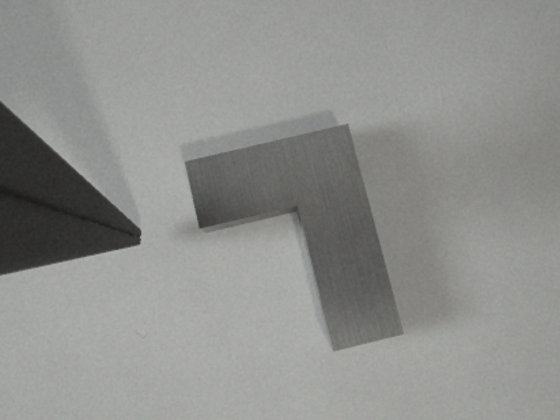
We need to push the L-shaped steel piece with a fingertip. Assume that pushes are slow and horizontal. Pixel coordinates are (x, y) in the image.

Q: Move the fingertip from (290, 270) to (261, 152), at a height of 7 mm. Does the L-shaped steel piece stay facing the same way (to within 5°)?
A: No.
